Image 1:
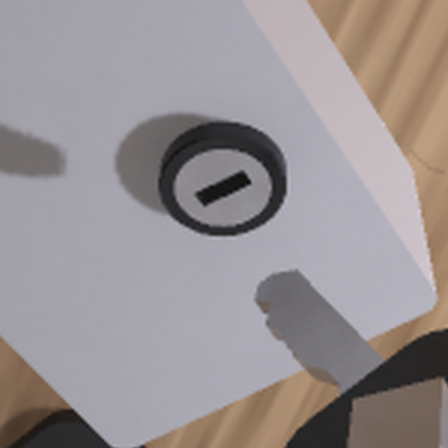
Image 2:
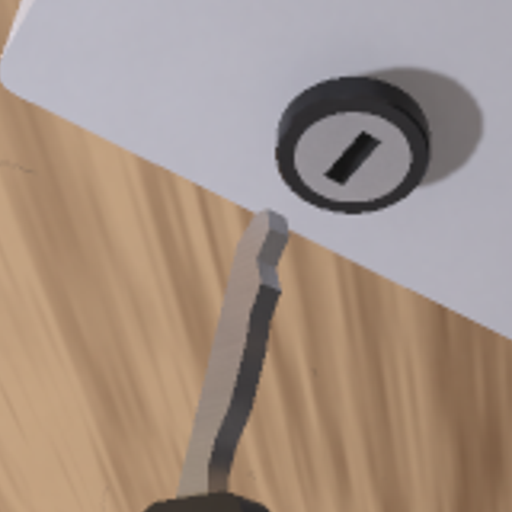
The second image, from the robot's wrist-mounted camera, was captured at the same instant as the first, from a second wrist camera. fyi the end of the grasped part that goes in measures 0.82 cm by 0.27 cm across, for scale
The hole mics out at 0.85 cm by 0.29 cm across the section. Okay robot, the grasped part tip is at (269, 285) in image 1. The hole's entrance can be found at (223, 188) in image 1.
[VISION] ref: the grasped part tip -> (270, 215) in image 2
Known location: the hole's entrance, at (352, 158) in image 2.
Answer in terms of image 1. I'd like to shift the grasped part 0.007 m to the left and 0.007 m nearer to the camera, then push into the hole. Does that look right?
Not yet. Swing the grasped part's tail end 19° to the left and 16° further from the camera, pivoting on its leading end. Turn it 4° anticlockwise, as seen from its tail end. Then make that move, and push it straight in.
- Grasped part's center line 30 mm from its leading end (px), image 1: (352, 378)
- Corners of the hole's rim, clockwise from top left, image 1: (193, 193), (243, 169), (253, 183), (203, 206)
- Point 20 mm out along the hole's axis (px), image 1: (220, 274)
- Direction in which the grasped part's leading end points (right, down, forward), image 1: [-0.49, -0.24, 0.84]
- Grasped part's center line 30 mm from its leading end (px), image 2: (211, 467)
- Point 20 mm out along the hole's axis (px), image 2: (350, 271)
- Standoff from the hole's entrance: 0.014 m
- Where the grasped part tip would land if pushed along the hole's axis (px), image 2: (277, 137)
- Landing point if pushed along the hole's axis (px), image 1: (268, 224)

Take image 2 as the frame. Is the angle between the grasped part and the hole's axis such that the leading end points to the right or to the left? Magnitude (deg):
Right, 9°

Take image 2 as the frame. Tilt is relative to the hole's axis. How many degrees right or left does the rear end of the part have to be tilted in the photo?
9° right.
